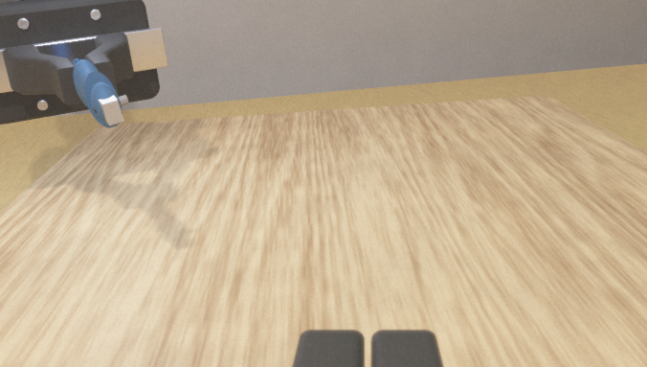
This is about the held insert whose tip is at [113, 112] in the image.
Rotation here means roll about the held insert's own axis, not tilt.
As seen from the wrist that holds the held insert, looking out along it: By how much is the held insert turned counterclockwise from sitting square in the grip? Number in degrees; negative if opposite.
-7
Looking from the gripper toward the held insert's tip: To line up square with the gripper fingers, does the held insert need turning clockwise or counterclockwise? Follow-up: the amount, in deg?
7° counterclockwise
